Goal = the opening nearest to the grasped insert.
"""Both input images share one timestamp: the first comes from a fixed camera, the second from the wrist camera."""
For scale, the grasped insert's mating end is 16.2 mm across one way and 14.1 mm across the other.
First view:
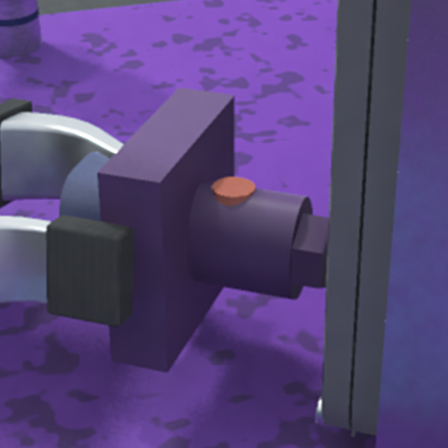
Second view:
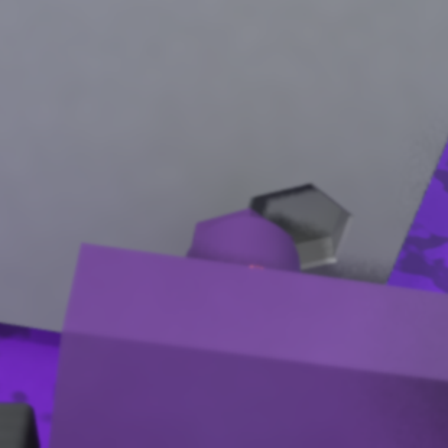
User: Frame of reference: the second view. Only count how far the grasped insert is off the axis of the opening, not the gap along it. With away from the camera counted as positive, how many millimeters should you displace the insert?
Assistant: 1.5 mm
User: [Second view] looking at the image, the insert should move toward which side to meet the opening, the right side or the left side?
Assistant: the right side
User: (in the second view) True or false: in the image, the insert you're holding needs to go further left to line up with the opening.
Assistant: False
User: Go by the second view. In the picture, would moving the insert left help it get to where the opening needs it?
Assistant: No
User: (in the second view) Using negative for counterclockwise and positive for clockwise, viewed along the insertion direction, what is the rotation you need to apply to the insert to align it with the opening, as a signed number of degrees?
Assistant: +3°
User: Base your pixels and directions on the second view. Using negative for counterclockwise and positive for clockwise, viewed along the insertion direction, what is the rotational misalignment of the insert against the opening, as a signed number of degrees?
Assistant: -3°
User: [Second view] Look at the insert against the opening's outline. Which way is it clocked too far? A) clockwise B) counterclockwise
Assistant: B
